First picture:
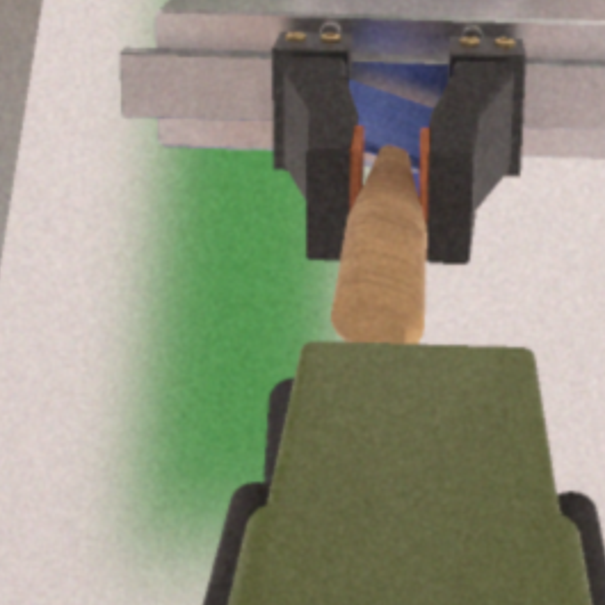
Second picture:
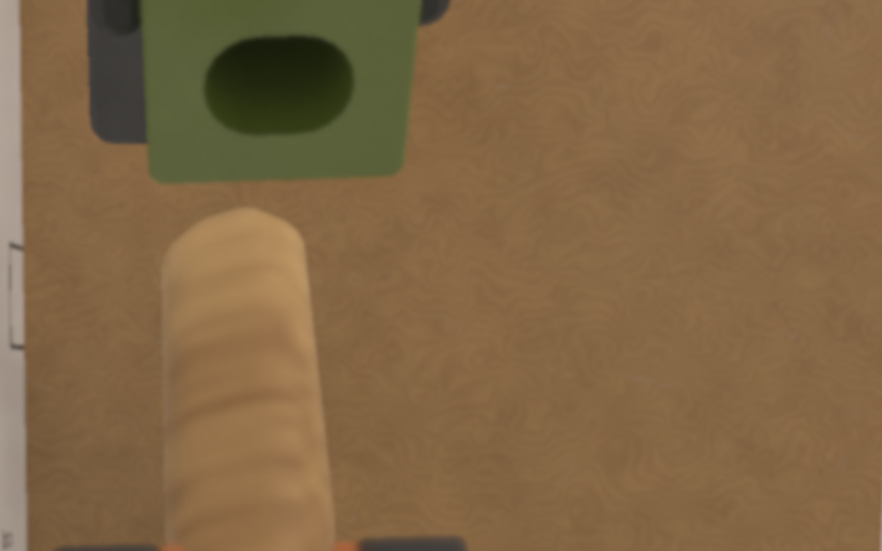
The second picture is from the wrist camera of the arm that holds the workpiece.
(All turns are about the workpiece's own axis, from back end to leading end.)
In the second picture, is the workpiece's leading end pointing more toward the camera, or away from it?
Away
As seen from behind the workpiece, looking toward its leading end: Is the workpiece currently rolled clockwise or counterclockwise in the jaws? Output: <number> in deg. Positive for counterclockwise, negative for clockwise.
18
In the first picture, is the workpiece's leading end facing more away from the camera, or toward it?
Toward
